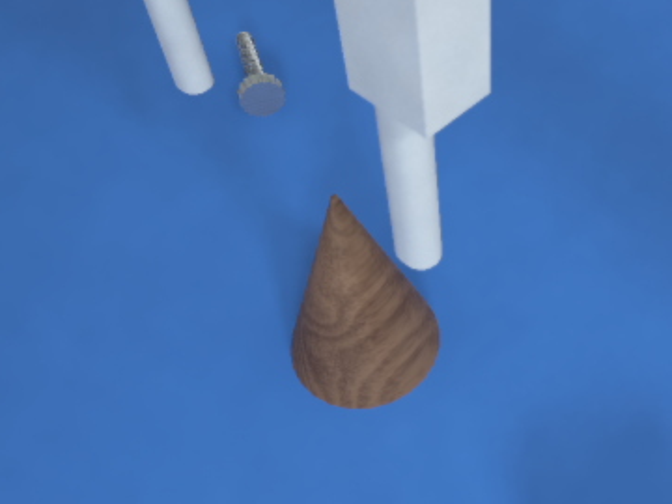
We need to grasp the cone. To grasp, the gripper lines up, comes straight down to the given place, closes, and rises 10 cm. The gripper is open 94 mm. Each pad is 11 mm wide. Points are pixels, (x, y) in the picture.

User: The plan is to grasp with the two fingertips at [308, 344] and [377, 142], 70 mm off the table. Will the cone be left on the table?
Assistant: No.
